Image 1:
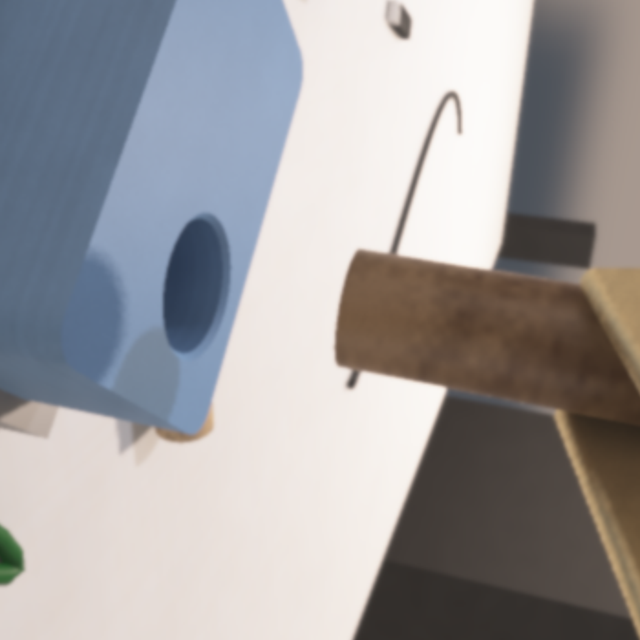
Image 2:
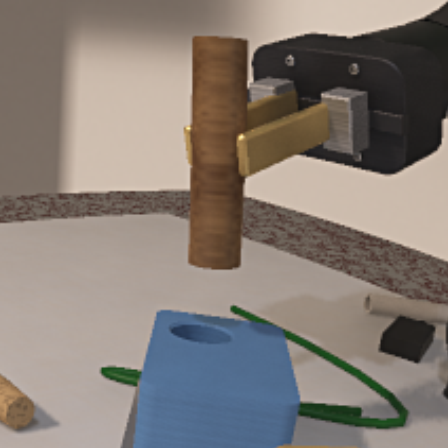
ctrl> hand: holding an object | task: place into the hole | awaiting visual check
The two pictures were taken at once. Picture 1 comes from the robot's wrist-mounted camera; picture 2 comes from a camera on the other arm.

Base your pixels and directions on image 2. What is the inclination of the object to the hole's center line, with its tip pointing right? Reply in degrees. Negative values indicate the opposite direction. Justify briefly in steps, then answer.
Tip at [214, 263]
50 mm back along its center line: [218, 141]
If it were straight, that would be at [226, 142]
The difference has a component of 8.3 px left
At about 2.57 px/mm, that's 8.3 / 2.57 = 3.2 mm
Its back end leans asin(3.2 / 50) = 4° that way, so its tip points right
So: 4
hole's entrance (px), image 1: [199, 287]
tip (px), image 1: [350, 308]
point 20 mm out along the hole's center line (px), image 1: [299, 302]
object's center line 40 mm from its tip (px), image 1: [581, 349]
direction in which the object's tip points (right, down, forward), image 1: [-0.96, -0.18, 0.19]
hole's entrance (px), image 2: [201, 331]
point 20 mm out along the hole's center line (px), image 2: [207, 286]
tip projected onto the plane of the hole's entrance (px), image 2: [205, 332]
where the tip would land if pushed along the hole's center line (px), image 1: [196, 284]

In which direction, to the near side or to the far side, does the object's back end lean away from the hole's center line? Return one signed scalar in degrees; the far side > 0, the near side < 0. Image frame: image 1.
3

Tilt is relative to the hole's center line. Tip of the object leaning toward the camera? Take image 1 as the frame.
Yes
